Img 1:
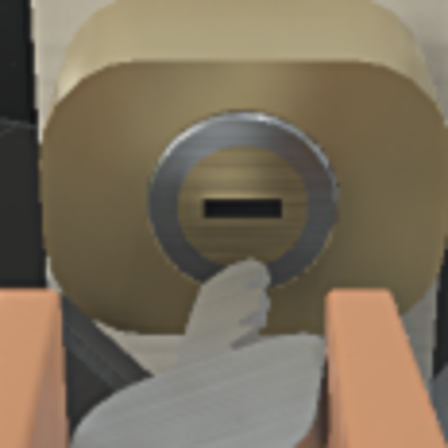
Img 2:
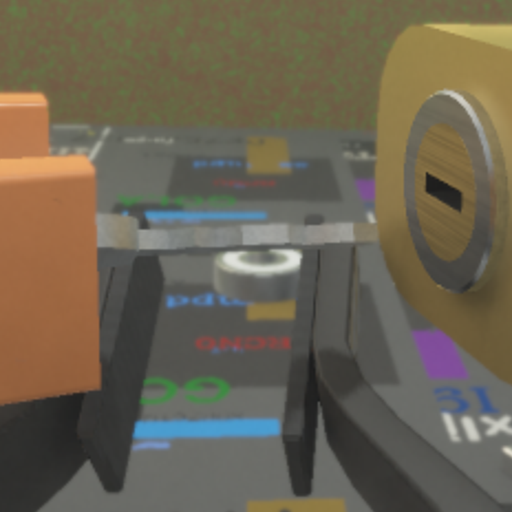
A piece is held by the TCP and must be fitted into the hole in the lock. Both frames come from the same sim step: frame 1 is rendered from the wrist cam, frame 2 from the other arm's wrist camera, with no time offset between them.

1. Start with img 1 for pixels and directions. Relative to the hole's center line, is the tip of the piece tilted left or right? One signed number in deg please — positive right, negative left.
7
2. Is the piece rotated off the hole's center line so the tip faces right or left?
Right
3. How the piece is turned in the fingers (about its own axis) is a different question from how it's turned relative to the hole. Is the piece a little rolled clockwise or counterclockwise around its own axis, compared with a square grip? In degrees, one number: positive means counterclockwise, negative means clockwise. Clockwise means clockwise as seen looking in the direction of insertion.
23
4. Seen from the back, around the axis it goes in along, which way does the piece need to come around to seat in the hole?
Clockwise
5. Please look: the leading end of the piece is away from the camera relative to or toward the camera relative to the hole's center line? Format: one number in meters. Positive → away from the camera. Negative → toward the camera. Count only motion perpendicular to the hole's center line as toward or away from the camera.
0.0039
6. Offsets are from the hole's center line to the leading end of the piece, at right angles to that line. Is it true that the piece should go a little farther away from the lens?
No
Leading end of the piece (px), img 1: (243, 269)
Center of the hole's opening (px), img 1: (242, 207)
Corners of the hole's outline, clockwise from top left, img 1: (202, 198), (282, 198), (282, 217), (203, 217)
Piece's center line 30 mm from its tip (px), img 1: (204, 405)
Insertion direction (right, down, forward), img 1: [0.00, -0.49, 0.87]
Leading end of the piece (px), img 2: (374, 234)
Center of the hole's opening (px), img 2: (443, 192)
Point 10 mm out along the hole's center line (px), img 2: (353, 198)
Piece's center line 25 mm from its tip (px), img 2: (118, 243)
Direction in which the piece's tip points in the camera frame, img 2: [0.95, -0.02, 0.30]
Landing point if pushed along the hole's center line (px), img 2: (441, 228)
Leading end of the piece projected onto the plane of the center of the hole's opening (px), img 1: (243, 241)
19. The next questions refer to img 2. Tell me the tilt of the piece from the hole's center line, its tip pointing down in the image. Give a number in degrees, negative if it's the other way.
3
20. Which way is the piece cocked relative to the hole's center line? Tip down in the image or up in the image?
Down
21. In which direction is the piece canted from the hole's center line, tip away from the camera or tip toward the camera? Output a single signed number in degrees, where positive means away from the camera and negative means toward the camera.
-7
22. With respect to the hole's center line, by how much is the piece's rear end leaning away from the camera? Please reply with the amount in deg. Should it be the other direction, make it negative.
7
